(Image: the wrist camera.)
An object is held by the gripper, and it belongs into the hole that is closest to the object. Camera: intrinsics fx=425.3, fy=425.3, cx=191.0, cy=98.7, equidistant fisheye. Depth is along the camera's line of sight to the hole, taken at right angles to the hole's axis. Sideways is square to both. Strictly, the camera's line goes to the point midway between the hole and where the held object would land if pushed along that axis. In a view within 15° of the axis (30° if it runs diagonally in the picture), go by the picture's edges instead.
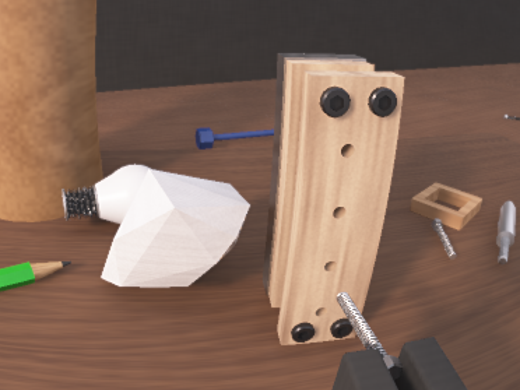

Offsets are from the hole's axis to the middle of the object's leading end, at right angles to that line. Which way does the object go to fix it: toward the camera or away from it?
Away from the camera, 1.6 mm.
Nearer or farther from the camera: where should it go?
farther
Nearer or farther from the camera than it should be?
nearer
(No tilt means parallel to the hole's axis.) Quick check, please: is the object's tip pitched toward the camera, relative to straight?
No
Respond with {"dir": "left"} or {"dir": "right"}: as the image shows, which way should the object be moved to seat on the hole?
{"dir": "right"}
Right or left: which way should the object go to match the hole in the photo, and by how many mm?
Right, 0.6 mm
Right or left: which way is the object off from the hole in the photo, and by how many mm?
Left, 0.6 mm
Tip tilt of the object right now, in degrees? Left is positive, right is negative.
+4°
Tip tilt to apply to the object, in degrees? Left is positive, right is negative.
-4°
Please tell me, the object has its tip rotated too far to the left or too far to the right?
Too far to the left.
